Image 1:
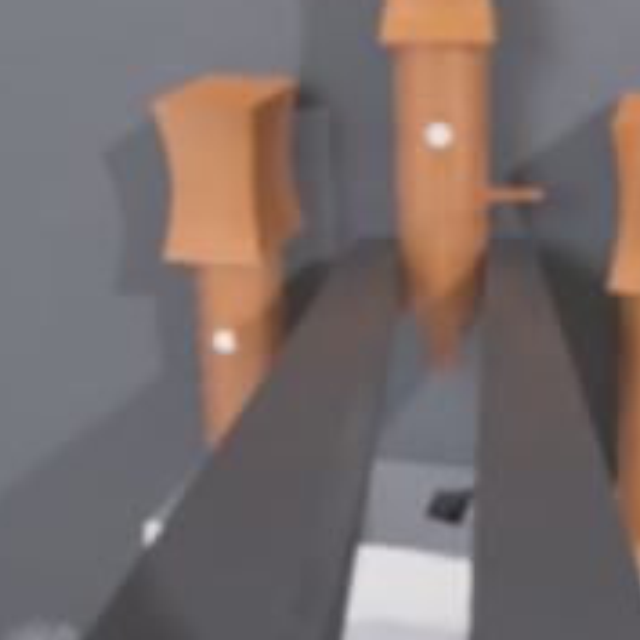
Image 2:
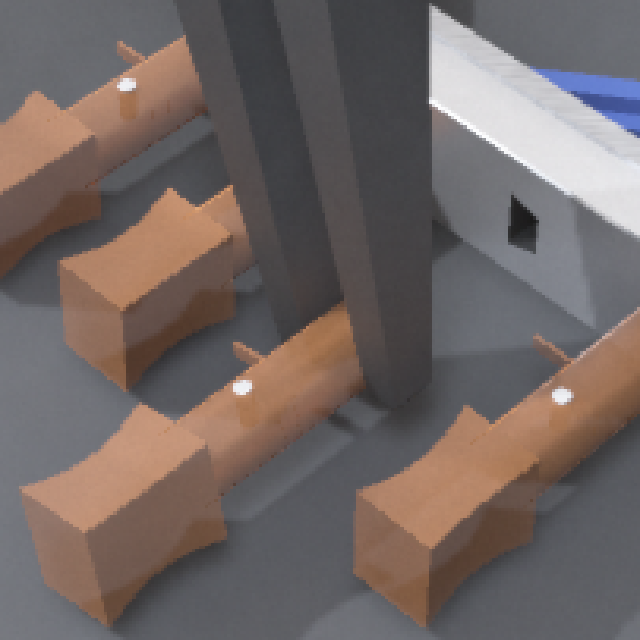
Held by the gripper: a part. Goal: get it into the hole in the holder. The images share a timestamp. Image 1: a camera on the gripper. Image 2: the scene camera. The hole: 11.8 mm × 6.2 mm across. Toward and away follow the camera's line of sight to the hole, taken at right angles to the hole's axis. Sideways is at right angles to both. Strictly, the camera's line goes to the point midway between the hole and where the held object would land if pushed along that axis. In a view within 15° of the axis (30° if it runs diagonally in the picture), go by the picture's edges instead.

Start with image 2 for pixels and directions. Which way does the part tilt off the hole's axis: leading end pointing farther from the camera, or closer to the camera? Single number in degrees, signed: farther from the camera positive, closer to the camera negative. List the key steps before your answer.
If it were straight, the part would be seen about 59° from end-on
It's seen about 59° from end-on
Its rear end leans 59 - 59 = 0°
Answer: 0
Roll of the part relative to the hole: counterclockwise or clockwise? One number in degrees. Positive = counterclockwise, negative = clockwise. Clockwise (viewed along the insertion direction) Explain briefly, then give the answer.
Across its leading end, its midline runs from (406, 291) to (429, 303)
Matched to the hole, that would run from (406, 288) to (429, 305)
So it's rolled about 11° counterclockwise
Answer: +11
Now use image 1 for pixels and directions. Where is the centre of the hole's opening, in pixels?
(449, 505)
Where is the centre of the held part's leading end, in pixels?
(444, 363)
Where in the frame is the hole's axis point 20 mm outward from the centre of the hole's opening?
(447, 388)
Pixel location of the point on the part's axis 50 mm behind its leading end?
(440, 33)
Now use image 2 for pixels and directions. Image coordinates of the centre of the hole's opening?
(522, 227)
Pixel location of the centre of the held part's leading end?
(418, 297)
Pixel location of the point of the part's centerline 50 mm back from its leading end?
(187, 467)
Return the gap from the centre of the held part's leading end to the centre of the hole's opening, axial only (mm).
25.1 mm
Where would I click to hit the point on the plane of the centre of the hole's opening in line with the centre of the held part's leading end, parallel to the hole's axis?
(523, 219)
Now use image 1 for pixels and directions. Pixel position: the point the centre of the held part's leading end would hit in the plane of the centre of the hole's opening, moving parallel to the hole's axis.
(446, 511)
